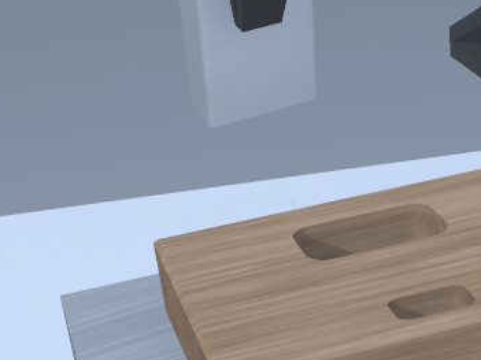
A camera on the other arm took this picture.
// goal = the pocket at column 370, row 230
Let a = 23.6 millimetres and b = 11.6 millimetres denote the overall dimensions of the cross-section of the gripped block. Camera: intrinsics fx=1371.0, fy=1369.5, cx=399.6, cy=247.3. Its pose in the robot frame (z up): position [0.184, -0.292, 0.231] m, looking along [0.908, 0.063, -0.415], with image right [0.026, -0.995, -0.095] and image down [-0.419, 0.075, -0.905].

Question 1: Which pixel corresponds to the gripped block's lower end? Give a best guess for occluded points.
(254, 99)

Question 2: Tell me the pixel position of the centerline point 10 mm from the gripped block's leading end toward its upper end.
(250, 56)

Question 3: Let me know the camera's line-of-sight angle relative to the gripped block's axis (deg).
58

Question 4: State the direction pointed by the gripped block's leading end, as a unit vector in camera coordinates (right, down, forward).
[0.00, 0.78, 0.62]

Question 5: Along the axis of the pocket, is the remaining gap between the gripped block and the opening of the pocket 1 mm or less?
no

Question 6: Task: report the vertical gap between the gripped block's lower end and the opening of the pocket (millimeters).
28.1

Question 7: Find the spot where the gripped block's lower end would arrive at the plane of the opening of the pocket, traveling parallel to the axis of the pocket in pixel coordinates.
(272, 226)

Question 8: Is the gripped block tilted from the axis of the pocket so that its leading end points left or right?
left

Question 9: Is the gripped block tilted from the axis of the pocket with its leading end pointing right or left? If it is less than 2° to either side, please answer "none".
left

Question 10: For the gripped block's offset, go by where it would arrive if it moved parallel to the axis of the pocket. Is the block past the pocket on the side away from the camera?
Yes

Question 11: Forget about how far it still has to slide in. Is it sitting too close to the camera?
No

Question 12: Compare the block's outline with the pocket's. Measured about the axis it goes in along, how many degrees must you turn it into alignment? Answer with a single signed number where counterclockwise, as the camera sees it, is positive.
-9 degrees

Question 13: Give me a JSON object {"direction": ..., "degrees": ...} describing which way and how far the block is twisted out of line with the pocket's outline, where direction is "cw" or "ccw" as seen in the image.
{"direction": "ccw", "degrees": 9}

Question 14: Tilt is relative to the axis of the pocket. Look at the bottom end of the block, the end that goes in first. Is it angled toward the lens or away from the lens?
away

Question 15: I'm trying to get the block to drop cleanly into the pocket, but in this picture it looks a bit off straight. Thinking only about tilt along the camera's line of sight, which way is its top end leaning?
Toward the camera

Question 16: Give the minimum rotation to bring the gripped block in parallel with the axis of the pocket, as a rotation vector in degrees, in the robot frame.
[-6, 14, 0]

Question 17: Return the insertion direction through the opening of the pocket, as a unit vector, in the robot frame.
[0.00, 0.00, -1.00]

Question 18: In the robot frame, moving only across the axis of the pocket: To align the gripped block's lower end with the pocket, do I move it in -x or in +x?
-x
